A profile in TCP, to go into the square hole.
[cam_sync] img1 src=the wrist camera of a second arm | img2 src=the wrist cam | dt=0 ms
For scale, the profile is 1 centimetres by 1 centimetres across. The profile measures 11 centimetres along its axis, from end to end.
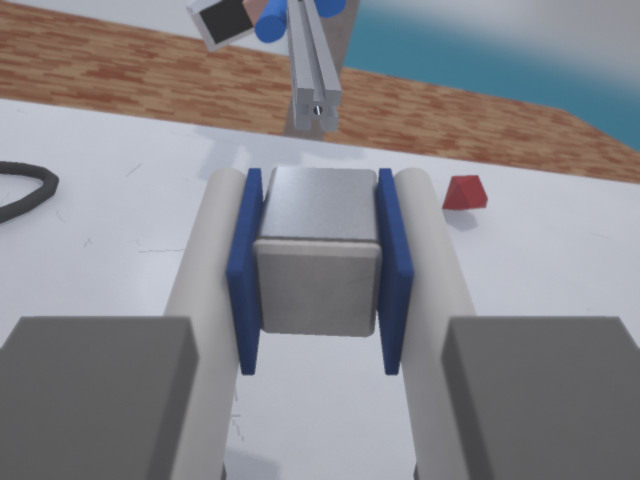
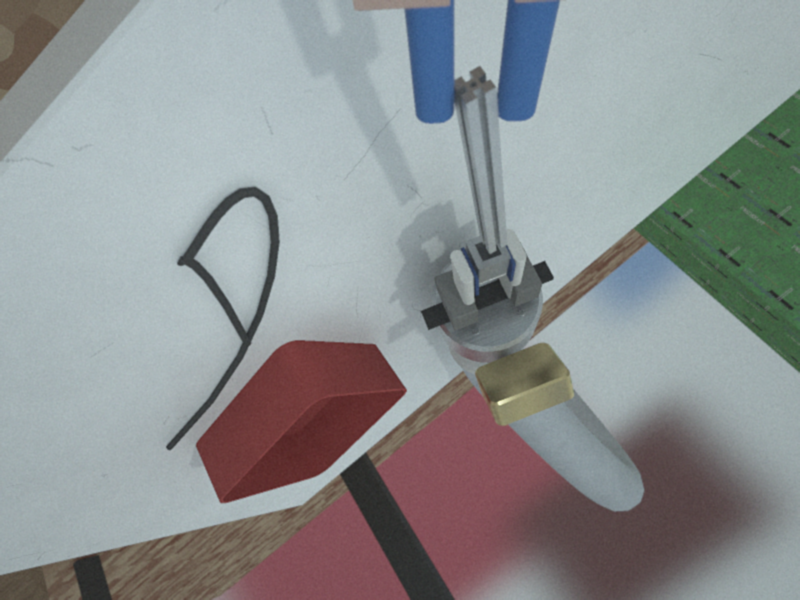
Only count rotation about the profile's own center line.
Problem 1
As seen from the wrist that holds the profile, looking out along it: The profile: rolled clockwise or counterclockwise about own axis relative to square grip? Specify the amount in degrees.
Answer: Counterclockwise, 28.4°
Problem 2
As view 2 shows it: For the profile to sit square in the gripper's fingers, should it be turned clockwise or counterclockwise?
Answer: Clockwise
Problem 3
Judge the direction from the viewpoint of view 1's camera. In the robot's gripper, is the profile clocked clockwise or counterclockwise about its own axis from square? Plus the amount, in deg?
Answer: Clockwise, 28.4°
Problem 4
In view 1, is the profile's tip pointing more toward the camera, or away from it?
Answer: Toward
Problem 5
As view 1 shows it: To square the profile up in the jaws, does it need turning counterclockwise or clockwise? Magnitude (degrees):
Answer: Counterclockwise, 28.4°
